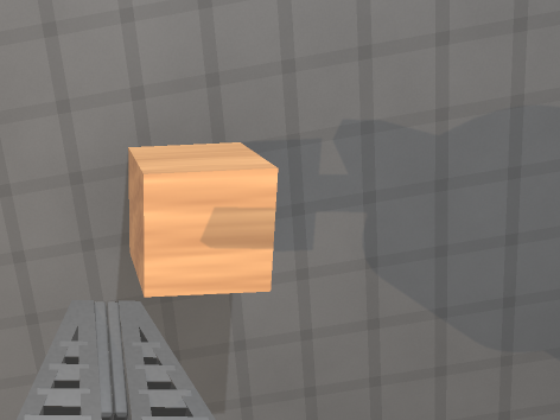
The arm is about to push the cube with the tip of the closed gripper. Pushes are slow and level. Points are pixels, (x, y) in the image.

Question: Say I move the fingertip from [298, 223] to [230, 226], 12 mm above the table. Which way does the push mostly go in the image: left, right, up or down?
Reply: left

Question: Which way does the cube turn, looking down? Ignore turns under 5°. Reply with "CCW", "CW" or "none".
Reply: CW
